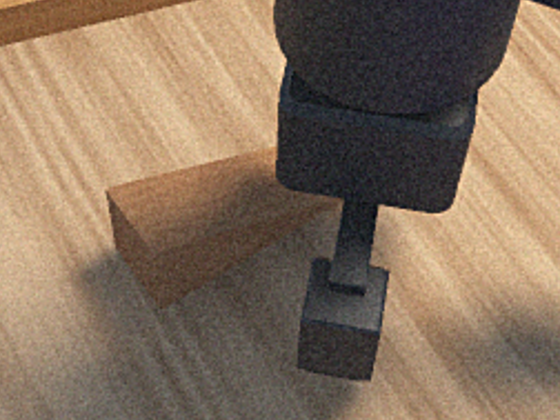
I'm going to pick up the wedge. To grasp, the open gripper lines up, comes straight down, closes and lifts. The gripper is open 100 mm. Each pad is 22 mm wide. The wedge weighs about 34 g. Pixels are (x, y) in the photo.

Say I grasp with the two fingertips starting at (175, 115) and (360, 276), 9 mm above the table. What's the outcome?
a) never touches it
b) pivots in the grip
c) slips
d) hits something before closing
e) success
e
